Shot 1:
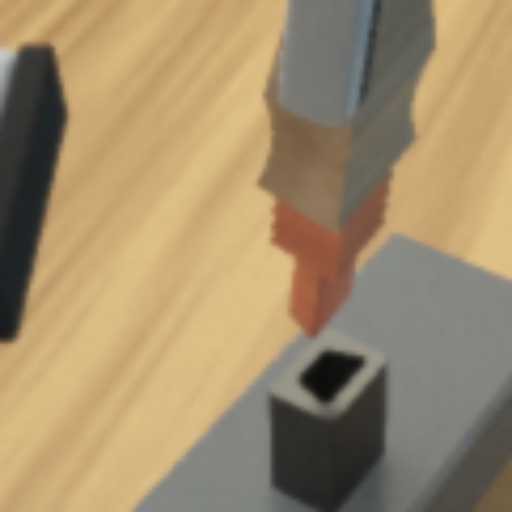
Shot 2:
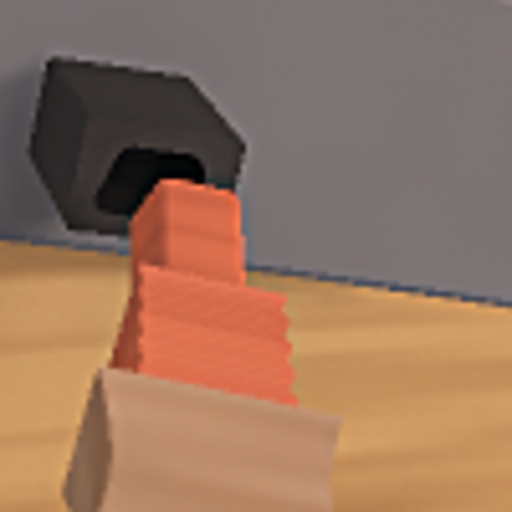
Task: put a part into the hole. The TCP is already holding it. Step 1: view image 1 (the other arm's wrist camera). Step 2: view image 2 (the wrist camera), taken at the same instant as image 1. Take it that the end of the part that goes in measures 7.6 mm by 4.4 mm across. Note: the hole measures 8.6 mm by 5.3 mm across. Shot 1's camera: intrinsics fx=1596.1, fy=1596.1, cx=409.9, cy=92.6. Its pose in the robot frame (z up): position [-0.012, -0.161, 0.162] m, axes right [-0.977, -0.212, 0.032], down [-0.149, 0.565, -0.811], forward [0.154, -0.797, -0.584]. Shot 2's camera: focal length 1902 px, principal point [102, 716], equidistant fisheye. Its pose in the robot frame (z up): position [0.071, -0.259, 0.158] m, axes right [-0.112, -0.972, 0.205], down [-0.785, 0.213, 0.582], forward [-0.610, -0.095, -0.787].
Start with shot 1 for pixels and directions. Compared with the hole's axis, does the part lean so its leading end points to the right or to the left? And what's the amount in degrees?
4° left
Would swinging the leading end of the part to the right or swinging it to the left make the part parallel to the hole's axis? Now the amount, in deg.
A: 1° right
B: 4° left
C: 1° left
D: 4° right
D
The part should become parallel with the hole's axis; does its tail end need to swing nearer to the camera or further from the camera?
further
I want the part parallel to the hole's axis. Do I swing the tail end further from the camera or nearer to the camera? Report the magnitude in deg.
16° further
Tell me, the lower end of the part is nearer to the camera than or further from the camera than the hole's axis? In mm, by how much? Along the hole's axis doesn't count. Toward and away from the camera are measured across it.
0.8 mm further
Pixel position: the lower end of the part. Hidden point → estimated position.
[316, 306]
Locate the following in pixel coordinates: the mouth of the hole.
[329, 373]
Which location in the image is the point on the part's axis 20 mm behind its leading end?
[332, 201]
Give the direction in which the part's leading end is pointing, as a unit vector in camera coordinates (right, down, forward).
[-0.12, 0.62, 0.77]
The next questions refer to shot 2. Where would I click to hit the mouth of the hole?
[155, 184]
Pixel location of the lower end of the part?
[192, 210]
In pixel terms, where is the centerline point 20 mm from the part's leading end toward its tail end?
[198, 384]
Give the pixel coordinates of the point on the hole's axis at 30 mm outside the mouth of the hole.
[273, 361]
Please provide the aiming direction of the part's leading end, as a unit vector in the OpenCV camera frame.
[0.02, -0.72, 0.69]
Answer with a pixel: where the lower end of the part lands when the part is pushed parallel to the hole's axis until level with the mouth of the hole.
[159, 164]
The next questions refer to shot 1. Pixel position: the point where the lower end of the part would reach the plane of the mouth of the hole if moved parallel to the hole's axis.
[317, 368]
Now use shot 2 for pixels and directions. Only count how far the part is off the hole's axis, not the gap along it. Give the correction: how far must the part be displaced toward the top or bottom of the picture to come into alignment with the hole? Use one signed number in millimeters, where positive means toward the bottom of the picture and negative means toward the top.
+1.6 mm
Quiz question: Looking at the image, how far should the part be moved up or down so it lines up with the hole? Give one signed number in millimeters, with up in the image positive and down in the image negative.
-1.6 mm
